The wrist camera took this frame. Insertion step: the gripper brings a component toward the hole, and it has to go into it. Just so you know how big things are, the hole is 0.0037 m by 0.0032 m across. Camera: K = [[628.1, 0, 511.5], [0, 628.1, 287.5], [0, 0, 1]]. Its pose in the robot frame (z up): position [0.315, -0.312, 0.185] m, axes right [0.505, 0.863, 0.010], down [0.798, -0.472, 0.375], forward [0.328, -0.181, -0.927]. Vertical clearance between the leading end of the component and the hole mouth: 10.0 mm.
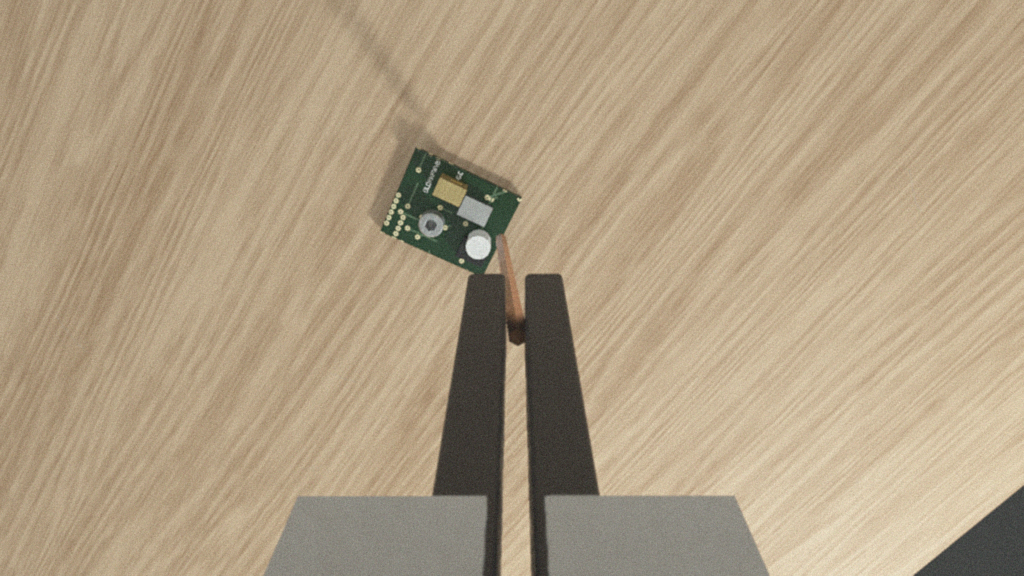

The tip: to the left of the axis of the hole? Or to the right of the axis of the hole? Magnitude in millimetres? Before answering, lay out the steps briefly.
Tip at (500, 238), hole at (430, 225)
Gap along the axis ≈ 10.0 mm
Pushed straight in, it lands at (501, 228)
Its miss has a component of 69.6 px right
Scale that way ≈ 3.42 px/mm
Offset = 69.6 / 3.42 = 20.4 mm
Answer: Right, 20.4 mm
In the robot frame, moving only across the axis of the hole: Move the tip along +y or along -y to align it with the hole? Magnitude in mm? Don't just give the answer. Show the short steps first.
Move right ≈ -20.3 mm, along [0.68, 0.73, 0.00]
Move to the far side ≈ 3.5 mm, along [0.73, -0.68, 0.00]
y: -20.3 × 0.73 + 3.5 × -0.68 = -17.2 mm
Answer: -y, 17.2 mm
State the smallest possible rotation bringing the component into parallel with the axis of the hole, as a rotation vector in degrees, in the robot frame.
[6, 6, 0]
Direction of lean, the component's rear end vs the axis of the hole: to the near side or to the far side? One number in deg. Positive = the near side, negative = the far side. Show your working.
If it were straight, the component would be seen about 18° from end-on
It's seen about 10° from end-on
Its rear end leans 18 - 10 = 8° to the near side, so its tip points to the far side
Answer: 8
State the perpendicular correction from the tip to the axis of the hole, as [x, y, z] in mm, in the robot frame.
[-11.3, -17.3, 0.0]
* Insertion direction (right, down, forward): [-0.01, -0.37, 0.93]
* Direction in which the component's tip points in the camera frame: [-0.05, -0.25, 0.97]
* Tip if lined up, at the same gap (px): (426, 235)
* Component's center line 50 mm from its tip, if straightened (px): (499, 312)
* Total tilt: 8 degrees
